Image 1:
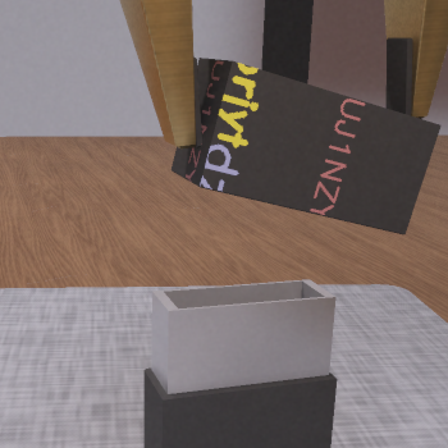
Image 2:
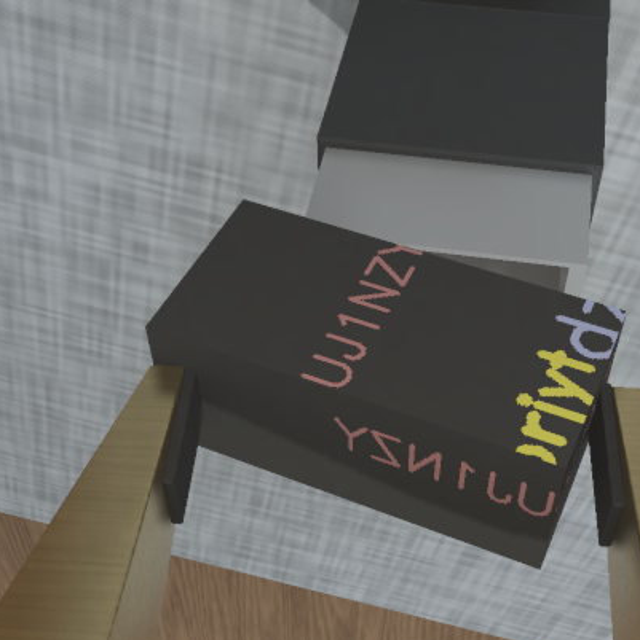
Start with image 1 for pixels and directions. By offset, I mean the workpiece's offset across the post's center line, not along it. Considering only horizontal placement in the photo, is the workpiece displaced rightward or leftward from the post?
It's displaced rightward.

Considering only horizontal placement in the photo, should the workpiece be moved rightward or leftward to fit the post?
It should be moved leftward.

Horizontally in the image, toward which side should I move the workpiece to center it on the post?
The left.

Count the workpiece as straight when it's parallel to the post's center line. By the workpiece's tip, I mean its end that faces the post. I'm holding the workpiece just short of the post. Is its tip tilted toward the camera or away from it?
Toward the camera.

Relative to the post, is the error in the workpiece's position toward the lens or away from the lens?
Toward the lens

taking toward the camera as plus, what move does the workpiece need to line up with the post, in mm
-20.5 mm

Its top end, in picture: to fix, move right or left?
left

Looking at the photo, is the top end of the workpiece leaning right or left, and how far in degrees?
Right, 13°

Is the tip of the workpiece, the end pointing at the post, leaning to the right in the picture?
No
